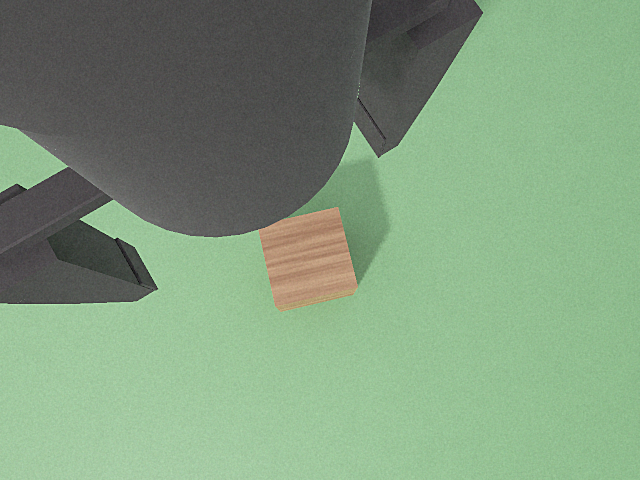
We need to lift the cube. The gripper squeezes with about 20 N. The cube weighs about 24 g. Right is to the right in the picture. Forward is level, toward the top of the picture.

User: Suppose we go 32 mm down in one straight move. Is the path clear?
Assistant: Yes
